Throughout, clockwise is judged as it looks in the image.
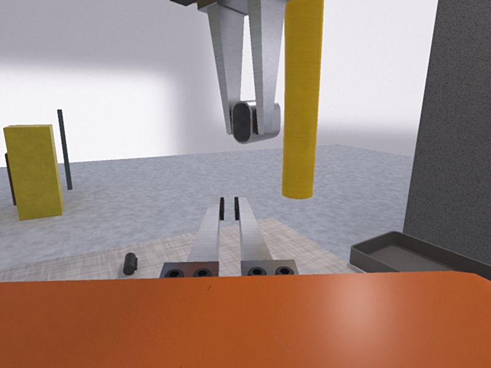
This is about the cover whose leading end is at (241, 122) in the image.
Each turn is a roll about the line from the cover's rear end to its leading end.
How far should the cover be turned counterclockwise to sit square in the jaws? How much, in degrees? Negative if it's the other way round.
+5
